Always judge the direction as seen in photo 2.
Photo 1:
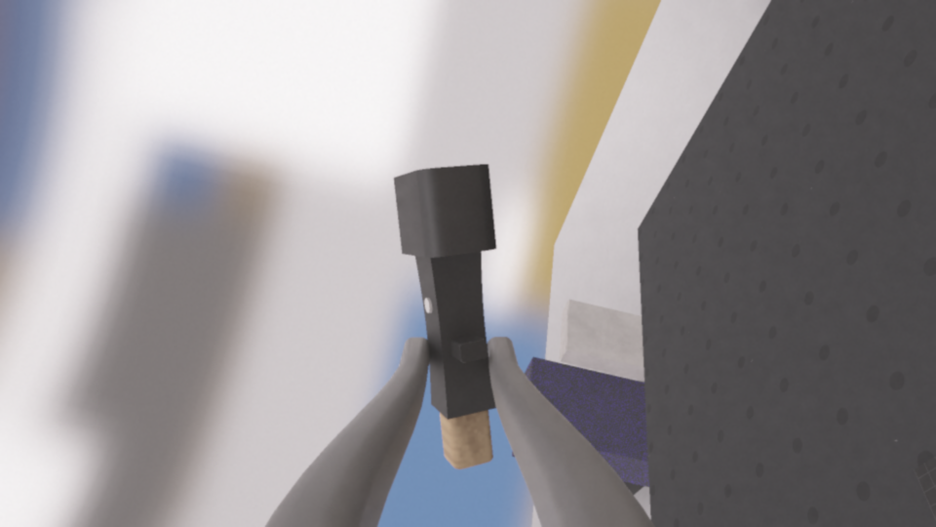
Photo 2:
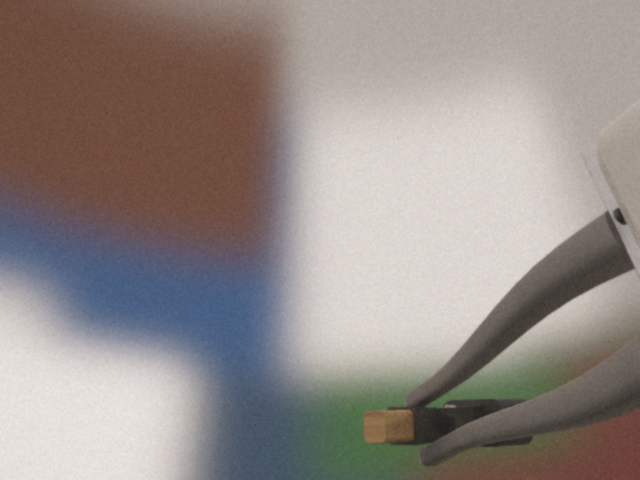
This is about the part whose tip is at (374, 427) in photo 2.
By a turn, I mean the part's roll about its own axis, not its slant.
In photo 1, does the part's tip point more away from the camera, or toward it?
Away
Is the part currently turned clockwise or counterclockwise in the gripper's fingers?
Clockwise
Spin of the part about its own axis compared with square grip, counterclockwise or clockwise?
Clockwise
